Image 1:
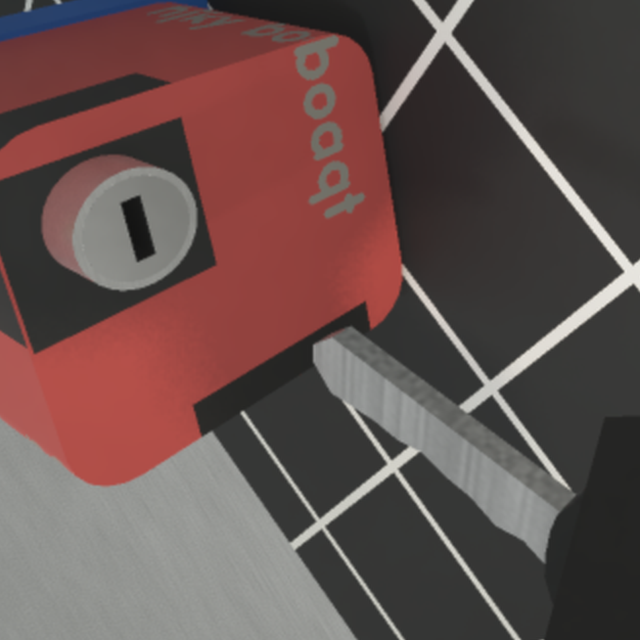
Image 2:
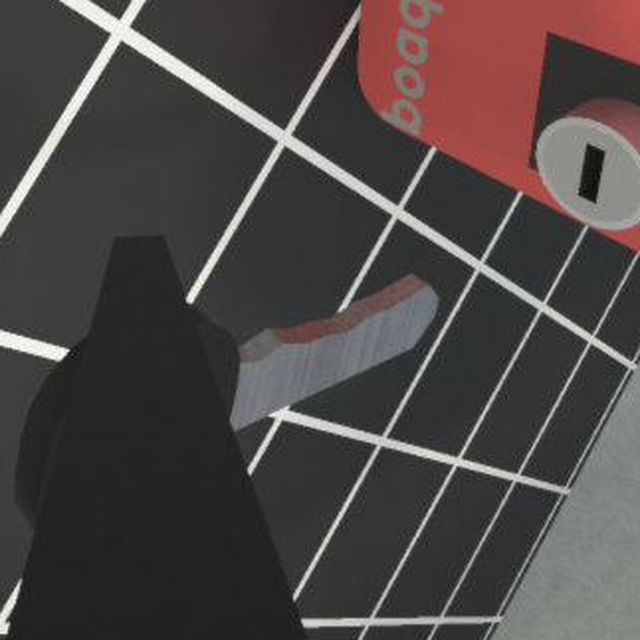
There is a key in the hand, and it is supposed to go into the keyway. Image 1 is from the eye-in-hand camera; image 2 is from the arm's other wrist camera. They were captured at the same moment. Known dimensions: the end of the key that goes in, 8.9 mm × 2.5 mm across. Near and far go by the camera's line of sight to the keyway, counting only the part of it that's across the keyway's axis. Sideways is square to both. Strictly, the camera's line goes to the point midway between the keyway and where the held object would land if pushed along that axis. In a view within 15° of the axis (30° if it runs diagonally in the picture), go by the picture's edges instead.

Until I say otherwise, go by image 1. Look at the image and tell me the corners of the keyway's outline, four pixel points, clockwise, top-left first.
(119, 202), (139, 194), (155, 253), (136, 262)
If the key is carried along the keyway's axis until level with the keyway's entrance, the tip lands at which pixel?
(124, 252)
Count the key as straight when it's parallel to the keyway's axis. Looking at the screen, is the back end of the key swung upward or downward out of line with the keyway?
downward
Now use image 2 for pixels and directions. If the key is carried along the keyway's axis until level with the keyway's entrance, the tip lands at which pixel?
(612, 167)
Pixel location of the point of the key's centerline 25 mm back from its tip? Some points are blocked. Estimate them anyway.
(284, 362)
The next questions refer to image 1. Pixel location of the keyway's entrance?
(138, 228)
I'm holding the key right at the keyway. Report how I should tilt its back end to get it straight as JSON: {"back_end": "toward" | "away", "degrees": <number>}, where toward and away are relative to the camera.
{"back_end": "toward", "degrees": 11}
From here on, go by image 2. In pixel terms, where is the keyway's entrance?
(591, 173)
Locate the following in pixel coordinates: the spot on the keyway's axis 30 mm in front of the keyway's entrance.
(465, 264)
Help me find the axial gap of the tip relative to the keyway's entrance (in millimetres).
42
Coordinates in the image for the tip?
(427, 302)
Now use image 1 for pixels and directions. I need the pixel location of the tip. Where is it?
(322, 347)
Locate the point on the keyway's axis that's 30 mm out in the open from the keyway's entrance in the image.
(274, 289)
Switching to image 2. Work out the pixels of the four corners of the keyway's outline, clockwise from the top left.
(586, 142), (605, 151), (596, 204), (577, 195)
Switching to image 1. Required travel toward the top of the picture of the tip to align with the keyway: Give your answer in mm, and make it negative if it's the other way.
+4
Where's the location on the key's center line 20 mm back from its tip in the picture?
(453, 448)
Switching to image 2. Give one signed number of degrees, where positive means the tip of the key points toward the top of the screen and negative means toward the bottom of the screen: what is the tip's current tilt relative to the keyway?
-8
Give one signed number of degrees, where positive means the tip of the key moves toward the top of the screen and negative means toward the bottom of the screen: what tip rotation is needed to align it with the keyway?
8
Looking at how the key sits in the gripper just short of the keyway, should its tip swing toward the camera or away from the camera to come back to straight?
Its tip should swing 13° toward the camera.
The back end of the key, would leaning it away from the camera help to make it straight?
Yes
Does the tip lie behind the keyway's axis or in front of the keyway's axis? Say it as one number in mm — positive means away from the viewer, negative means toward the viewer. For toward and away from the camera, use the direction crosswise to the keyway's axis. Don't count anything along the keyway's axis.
-3
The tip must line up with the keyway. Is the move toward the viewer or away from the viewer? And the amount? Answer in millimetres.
3 mm away
